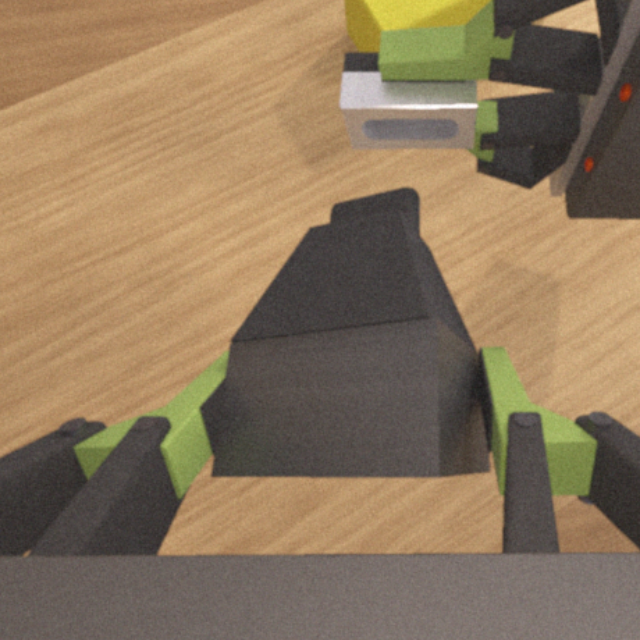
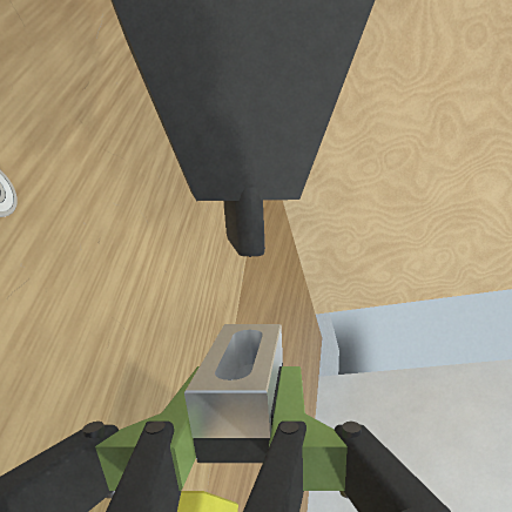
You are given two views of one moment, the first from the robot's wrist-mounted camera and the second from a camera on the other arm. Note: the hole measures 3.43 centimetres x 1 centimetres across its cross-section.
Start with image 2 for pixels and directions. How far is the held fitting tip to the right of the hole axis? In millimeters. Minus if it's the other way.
+3.6
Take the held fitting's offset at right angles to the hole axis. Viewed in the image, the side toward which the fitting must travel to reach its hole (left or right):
Left
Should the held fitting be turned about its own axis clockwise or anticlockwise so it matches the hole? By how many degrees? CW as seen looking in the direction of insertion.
clockwise, 18.9°
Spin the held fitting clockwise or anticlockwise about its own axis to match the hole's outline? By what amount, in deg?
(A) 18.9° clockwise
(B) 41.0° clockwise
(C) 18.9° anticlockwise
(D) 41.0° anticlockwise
A
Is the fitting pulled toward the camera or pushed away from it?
pushed
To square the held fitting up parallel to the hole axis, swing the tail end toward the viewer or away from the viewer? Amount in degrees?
away, 1.3°
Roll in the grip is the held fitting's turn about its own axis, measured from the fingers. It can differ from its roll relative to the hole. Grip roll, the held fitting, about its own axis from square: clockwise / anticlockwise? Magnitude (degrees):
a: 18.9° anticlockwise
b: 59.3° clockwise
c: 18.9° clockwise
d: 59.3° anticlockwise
a
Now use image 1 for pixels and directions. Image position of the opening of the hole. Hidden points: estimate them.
(410, 129)
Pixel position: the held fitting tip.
(374, 200)
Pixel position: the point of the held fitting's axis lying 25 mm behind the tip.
(371, 270)
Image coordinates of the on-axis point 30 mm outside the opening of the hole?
(408, 204)
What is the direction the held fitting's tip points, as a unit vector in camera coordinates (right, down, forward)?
[-0.01, -0.95, 0.31]
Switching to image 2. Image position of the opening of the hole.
(241, 351)
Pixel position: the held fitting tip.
(244, 245)
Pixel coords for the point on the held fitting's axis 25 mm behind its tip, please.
(237, 148)
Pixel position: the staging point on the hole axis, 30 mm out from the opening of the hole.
(231, 251)
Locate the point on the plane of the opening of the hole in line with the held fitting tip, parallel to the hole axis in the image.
(251, 336)
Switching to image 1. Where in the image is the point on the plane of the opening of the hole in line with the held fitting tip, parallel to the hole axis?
(378, 126)
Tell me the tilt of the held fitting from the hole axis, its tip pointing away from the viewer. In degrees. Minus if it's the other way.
+1.0
